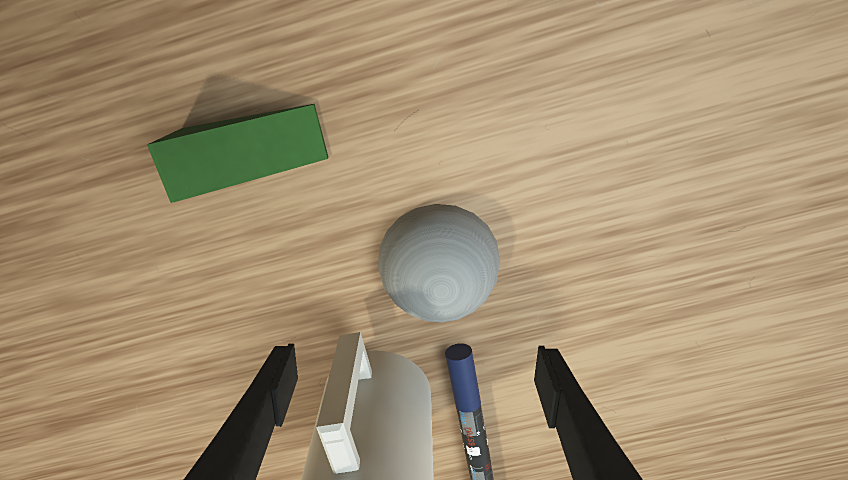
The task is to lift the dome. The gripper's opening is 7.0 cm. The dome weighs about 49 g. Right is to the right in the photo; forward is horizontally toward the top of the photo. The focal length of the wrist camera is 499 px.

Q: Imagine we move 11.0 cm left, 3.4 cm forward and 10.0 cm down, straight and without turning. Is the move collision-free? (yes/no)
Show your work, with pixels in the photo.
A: Path of the gripper's tip: (416, 361) to (170, 158)
Height above the table: 13.3 cm to 3.3 cm
Nothing is in the way.
Answer: yes

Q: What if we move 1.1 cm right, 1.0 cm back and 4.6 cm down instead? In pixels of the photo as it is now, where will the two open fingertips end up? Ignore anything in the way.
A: (355, 306) and (536, 308)

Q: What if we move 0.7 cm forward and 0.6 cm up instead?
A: (288, 352) and (542, 355)

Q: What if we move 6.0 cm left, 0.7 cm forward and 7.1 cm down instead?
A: (187, 240) and (356, 241)

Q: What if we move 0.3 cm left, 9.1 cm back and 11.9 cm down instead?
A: (354, 358) and (474, 359)
